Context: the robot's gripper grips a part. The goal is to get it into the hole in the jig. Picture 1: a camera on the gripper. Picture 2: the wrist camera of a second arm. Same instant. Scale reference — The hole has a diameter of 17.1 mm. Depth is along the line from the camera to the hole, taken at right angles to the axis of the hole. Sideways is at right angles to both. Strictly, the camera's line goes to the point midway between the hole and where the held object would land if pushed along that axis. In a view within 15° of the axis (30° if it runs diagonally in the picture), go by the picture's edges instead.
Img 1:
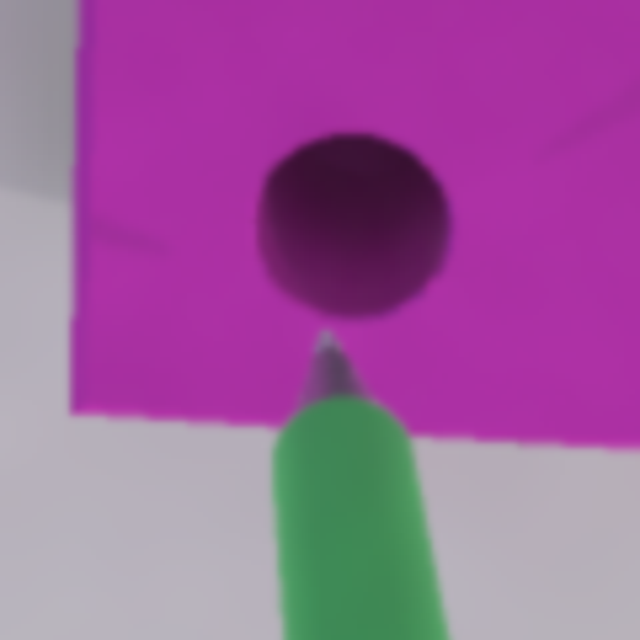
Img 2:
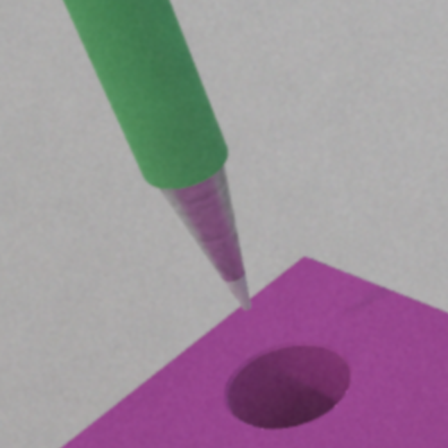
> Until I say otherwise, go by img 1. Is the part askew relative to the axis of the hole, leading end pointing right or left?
Left

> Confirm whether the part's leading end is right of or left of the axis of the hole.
Left

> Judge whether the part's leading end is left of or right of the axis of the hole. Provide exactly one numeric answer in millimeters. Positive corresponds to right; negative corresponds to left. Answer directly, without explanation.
-1.1

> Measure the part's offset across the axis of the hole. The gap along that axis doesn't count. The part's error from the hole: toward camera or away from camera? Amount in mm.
Away from camera, 6.2 mm.

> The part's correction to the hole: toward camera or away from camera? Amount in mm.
Toward camera, 6.2 mm.

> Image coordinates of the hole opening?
[352, 227]

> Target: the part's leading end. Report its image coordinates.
[326, 335]

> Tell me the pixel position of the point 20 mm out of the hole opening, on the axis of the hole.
[342, 311]

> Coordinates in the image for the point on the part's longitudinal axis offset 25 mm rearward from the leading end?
[342, 460]

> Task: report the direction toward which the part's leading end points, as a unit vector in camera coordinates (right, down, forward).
[-0.09, -0.37, 0.93]

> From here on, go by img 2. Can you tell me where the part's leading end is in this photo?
[247, 307]

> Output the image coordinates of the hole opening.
[288, 383]

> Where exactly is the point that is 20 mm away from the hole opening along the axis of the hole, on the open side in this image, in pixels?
[255, 271]

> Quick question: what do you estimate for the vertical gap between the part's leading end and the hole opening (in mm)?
10.3

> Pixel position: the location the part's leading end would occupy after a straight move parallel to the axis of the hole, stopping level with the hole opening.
[264, 363]

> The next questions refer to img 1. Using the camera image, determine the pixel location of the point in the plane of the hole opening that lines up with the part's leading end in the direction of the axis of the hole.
[331, 291]

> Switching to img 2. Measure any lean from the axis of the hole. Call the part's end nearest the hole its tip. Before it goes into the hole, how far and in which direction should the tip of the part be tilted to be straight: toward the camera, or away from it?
3.4° toward the camera

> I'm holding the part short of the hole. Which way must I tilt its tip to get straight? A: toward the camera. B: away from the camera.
A

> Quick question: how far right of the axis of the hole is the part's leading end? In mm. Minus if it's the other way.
-2.3

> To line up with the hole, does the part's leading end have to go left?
No
